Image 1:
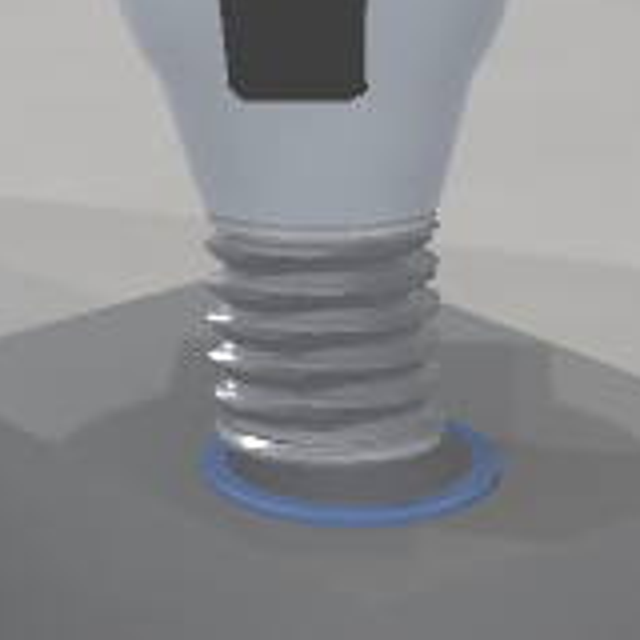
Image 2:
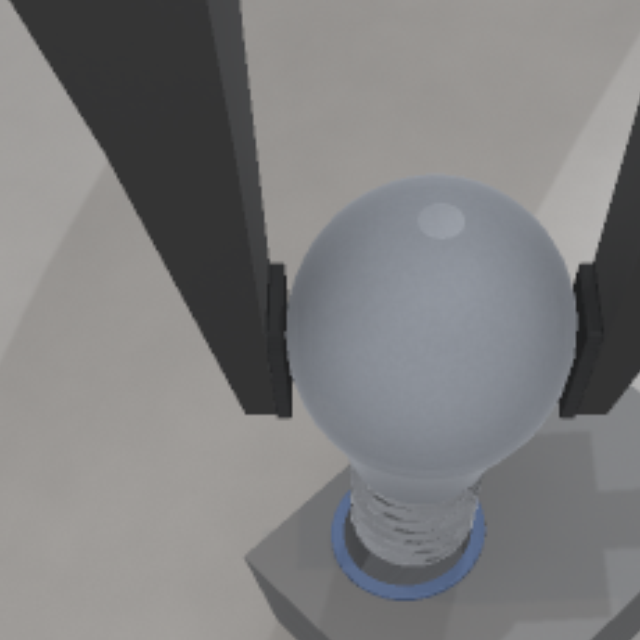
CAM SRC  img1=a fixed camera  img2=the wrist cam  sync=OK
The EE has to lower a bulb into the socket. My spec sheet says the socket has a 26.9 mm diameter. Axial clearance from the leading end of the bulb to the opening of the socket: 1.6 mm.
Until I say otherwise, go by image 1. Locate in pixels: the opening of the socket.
[348, 455]
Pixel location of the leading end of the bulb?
[329, 437]
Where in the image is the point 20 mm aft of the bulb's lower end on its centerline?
[321, 257]
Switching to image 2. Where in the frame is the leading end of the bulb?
[411, 514]
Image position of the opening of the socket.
[407, 527]
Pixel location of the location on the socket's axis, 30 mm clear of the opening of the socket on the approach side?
[394, 445]
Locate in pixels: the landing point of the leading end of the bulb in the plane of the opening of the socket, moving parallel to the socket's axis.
[412, 518]
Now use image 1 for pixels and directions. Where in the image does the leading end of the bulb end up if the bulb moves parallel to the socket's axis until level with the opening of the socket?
[330, 451]
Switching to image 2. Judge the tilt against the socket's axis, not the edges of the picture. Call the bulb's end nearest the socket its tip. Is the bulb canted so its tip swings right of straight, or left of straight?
Left
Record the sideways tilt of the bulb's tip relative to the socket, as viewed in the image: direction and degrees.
Left, 7°
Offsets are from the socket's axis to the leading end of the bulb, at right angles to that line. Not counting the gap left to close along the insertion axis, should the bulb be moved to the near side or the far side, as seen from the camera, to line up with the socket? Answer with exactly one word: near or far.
near
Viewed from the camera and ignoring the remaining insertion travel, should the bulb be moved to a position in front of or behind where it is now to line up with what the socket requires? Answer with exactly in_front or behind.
in_front
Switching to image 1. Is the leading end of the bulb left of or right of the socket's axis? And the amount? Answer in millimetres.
2.0 mm left
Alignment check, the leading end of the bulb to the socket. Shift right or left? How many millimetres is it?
2.0 mm right
